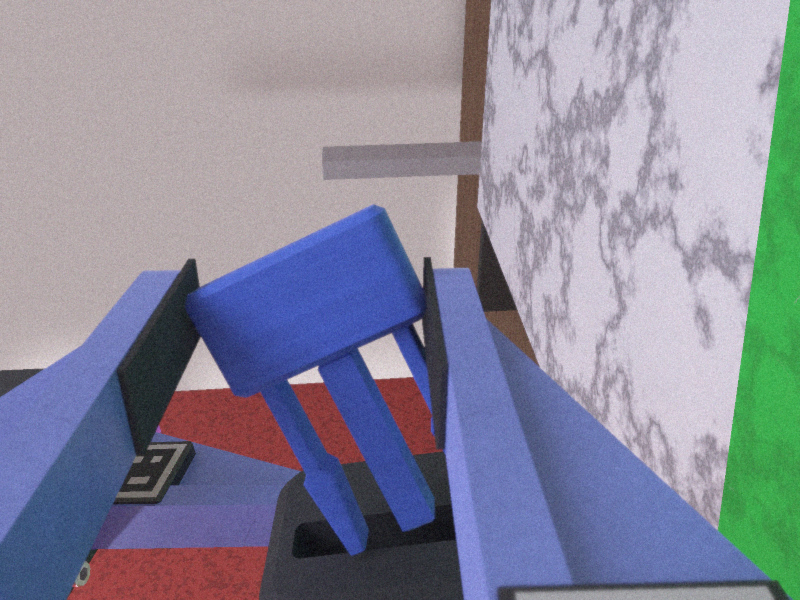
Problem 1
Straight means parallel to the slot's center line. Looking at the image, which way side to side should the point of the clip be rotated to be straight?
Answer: Left
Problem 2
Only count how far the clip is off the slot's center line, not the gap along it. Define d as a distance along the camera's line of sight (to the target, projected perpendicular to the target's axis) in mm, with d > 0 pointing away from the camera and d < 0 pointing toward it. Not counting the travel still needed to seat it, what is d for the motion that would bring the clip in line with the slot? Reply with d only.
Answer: 2.9
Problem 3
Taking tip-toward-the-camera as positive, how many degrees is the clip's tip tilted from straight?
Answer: 16 degrees
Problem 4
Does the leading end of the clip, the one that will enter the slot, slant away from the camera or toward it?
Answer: toward
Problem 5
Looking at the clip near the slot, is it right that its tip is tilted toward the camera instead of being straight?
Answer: Yes
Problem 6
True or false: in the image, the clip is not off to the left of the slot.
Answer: True
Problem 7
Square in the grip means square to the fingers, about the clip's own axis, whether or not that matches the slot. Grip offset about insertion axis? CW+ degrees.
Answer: +4°
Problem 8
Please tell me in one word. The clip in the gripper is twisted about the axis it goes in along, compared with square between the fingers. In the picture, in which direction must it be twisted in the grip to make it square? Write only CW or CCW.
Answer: CCW
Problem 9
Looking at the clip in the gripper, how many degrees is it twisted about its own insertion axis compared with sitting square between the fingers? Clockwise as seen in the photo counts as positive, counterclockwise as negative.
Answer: 4°
